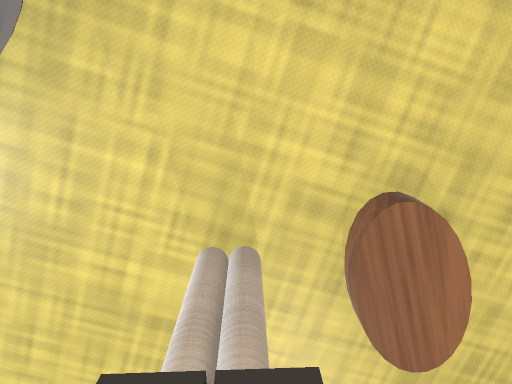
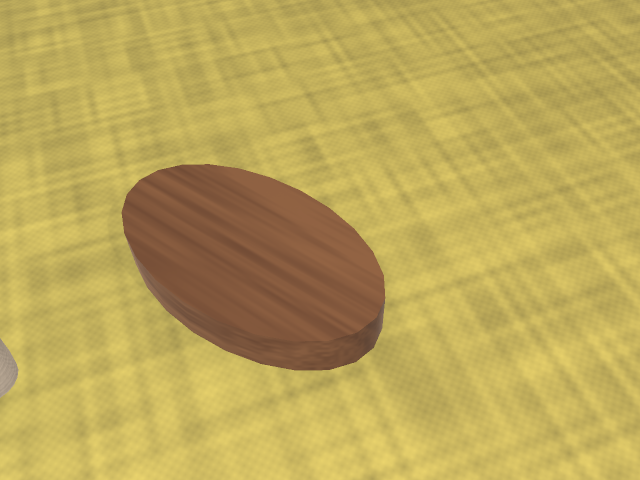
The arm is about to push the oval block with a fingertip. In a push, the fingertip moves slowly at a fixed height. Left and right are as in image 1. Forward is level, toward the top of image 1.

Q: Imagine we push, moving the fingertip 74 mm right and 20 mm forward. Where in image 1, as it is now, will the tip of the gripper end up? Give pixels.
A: [399, 220]

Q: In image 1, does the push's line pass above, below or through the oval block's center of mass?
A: Above it

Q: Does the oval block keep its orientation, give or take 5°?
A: No

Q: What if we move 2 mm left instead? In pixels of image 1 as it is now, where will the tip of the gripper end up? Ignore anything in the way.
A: [224, 264]

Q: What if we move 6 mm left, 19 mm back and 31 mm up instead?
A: [209, 352]
